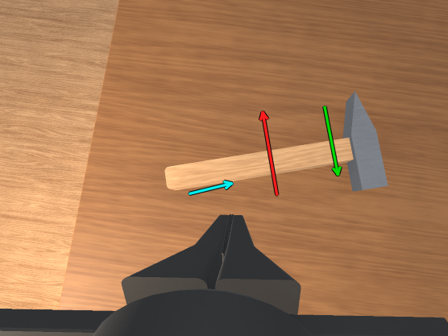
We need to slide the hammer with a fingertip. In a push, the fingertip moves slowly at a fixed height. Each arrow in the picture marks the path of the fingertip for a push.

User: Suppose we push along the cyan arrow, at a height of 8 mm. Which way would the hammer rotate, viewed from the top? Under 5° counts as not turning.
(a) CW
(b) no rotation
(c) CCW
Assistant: b
